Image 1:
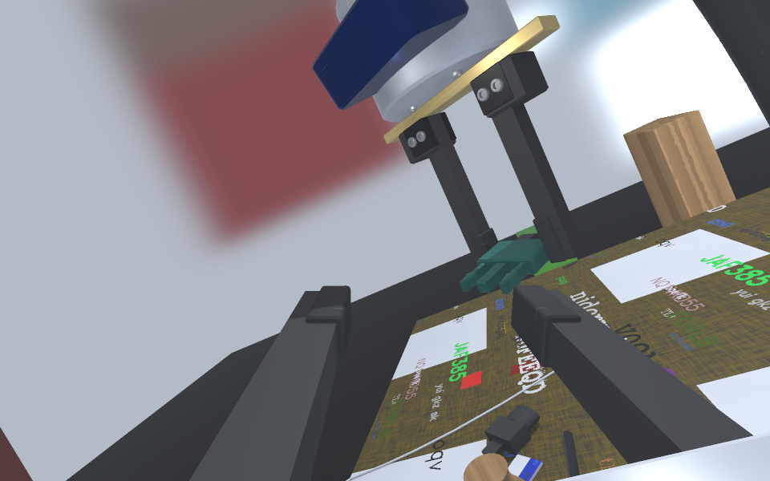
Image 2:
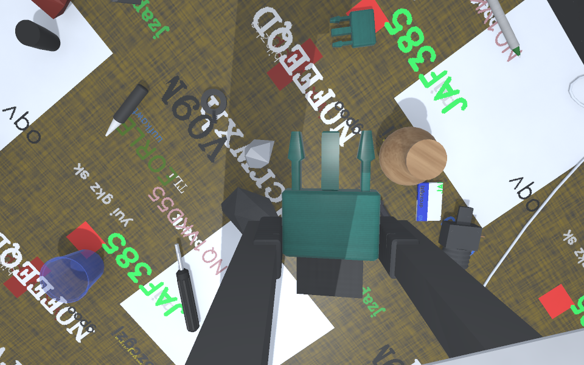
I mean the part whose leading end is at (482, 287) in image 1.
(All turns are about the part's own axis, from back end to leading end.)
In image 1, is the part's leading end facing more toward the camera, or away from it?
toward
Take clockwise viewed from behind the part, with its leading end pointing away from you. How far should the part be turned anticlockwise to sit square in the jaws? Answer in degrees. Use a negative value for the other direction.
-9
